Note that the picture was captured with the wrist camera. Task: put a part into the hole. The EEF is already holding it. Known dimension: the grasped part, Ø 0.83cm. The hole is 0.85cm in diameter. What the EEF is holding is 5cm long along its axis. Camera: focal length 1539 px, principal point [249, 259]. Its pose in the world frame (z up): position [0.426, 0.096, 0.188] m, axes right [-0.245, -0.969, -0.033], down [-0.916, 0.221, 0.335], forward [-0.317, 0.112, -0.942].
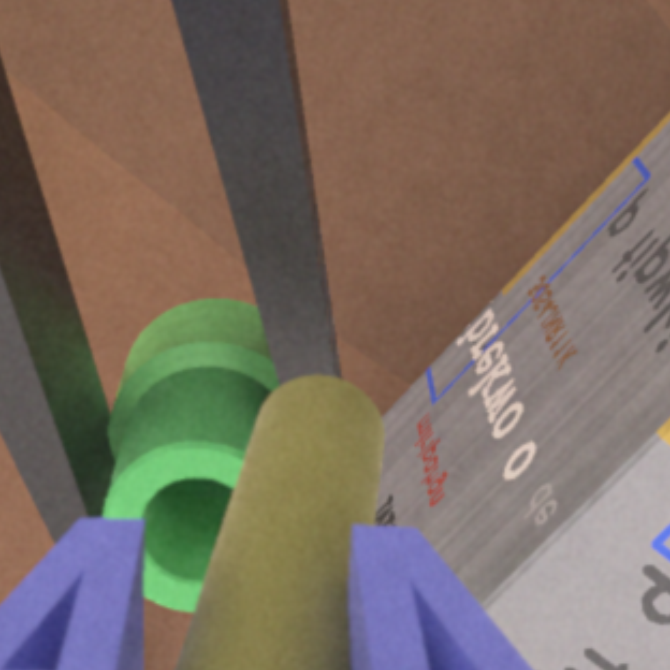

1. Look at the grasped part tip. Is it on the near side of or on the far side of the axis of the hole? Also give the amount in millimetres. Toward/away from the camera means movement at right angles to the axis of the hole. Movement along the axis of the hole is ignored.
Near side, 13.1 mm
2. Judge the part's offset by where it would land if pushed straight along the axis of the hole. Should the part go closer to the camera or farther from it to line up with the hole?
Farther
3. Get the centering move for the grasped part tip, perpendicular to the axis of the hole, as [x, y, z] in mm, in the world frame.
[-10.0, 11.6, 0.2]
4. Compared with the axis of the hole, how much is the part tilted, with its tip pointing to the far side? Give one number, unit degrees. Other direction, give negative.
0
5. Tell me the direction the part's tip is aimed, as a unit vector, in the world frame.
[-0.06, -0.09, -0.99]
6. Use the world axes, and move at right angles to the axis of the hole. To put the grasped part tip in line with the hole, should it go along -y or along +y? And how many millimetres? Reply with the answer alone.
+y, 11.6 mm
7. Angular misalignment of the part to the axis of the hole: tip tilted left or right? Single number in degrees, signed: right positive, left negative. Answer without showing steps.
6
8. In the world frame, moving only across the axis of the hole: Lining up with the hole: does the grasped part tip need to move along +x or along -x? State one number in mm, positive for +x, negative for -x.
-10.0
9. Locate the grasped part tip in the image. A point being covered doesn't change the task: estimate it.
[321, 429]
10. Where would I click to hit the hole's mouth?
[197, 531]
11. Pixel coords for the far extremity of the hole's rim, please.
[194, 582]
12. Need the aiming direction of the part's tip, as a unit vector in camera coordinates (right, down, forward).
[0.14, -0.30, 0.94]
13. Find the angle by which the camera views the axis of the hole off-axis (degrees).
29 degrees
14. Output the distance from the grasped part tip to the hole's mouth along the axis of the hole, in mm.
9.3 mm
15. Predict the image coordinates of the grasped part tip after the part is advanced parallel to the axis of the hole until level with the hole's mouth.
[320, 374]
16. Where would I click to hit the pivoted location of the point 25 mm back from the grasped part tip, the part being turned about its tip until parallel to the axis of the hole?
[325, 642]
